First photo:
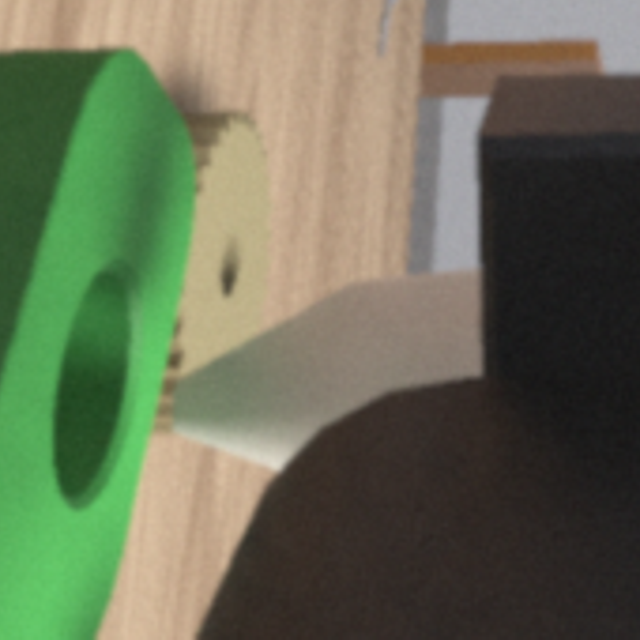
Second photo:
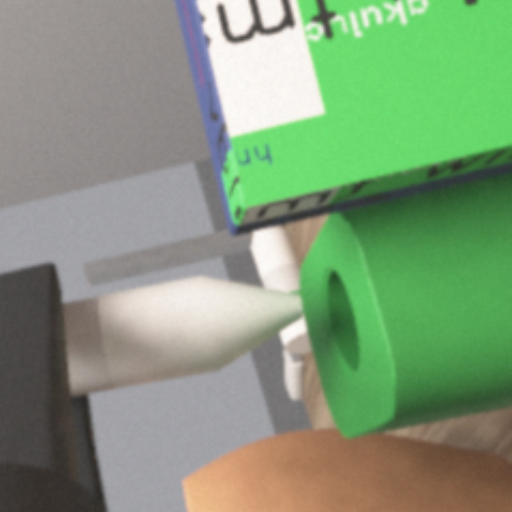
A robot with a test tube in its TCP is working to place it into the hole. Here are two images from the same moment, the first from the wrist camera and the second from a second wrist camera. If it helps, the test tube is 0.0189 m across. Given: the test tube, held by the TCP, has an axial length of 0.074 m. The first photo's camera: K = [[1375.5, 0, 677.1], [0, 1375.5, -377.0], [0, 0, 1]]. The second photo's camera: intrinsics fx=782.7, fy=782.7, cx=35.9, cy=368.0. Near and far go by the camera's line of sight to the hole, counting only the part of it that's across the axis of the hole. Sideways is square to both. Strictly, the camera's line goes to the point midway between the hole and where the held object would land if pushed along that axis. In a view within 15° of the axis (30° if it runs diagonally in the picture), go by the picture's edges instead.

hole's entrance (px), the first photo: x=101, y=379
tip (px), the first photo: x=178, y=405
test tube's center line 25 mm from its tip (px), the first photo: x=435, y=376
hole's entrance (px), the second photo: x=339, y=321
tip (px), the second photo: x=299, y=306
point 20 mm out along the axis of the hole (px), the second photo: x=233, y=344
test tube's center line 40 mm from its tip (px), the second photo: x=94, y=344
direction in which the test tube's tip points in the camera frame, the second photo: [0.96, -0.18, -0.23]
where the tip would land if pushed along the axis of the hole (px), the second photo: x=334, y=298
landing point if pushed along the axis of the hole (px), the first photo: x=111, y=407
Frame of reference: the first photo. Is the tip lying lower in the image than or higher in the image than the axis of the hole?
lower
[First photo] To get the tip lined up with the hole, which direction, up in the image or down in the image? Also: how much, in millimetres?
up, 2.4 mm
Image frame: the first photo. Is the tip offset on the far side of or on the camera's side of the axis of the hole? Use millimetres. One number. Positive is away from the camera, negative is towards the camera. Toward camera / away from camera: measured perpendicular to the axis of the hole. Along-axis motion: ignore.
+3.7
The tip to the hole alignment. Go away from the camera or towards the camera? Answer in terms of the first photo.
towards
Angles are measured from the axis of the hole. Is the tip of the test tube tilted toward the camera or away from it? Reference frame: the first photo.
toward
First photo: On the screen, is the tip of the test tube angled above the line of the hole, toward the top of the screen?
No
